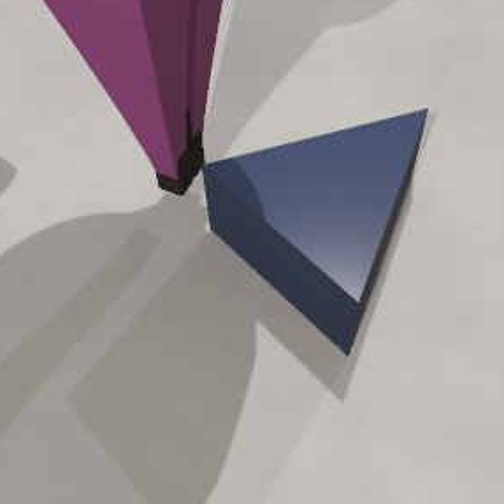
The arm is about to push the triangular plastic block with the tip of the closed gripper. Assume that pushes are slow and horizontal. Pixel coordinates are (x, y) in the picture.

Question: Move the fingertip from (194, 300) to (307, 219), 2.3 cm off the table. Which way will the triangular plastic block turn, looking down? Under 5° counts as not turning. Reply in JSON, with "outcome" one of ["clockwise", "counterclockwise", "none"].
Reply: {"outcome": "none"}

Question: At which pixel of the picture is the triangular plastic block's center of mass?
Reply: (327, 218)
